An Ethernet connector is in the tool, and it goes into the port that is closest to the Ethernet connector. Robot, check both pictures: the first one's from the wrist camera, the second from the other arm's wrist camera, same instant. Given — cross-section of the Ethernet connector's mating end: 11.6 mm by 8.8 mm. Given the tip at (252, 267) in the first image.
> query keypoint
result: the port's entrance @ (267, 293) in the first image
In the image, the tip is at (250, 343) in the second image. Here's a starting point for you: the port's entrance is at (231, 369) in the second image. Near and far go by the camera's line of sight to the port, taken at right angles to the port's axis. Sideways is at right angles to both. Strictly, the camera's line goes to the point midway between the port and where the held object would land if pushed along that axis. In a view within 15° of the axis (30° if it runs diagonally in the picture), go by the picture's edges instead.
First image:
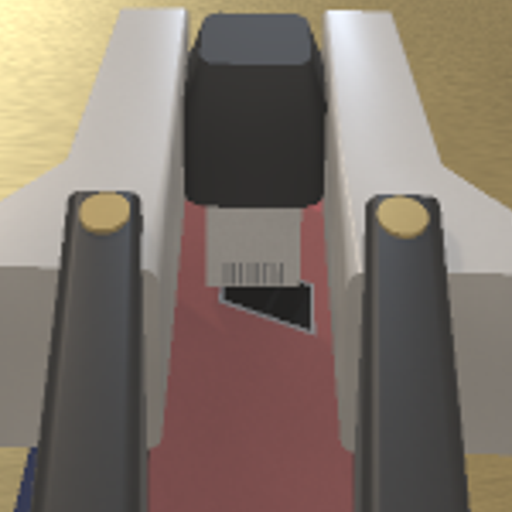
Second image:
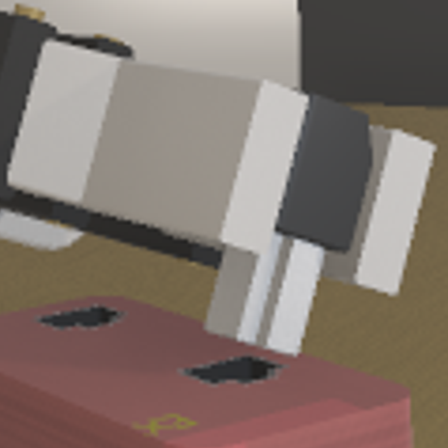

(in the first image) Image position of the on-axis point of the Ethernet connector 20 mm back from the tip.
(254, 136)

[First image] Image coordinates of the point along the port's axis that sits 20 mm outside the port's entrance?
(329, 175)

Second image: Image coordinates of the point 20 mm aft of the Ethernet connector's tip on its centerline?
(288, 199)

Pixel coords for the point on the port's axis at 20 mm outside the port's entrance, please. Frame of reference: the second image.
(228, 222)

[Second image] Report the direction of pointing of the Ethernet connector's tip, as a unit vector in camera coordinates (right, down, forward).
[-0.27, 0.96, -0.08]

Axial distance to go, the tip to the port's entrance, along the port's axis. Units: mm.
3.0 mm

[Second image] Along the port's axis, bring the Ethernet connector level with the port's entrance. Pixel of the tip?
(251, 365)

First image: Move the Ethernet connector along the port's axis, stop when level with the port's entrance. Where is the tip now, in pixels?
(244, 284)

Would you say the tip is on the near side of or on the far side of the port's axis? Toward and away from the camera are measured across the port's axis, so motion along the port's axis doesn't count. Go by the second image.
far side

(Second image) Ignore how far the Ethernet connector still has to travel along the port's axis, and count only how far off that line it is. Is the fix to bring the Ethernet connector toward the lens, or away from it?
Toward the lens, 2.1 mm.
